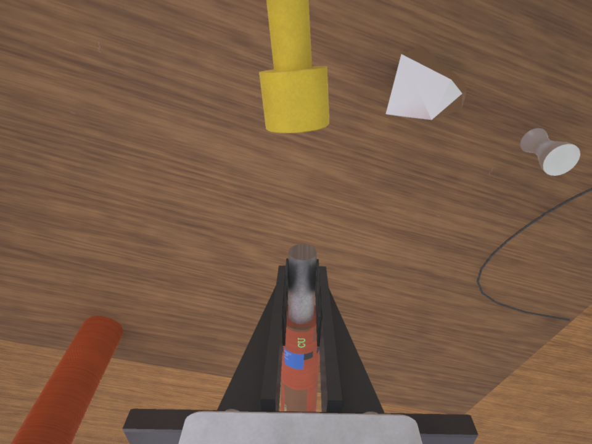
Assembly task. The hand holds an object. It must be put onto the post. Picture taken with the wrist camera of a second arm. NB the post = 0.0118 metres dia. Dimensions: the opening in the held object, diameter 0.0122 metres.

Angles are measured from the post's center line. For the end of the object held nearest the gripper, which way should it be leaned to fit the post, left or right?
right
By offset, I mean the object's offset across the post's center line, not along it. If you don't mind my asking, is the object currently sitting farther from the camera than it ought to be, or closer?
closer
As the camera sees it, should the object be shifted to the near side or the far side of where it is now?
the far side
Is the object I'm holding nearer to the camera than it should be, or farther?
It's nearer than it should be.
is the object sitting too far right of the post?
no
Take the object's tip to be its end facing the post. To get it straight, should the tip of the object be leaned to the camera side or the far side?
Lean it 2° to the far side.
